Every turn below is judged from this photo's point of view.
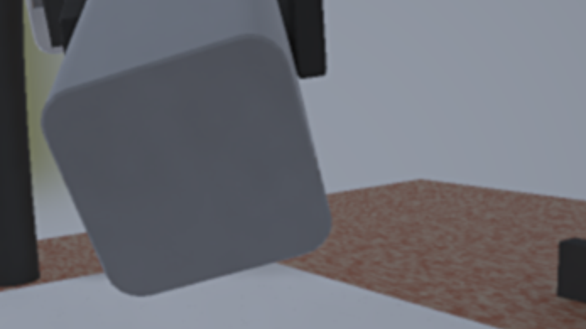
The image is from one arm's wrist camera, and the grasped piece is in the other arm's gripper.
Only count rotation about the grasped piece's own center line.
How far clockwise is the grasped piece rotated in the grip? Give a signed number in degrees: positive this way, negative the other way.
-11.0

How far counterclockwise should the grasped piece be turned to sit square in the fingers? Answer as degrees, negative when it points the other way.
-11.0
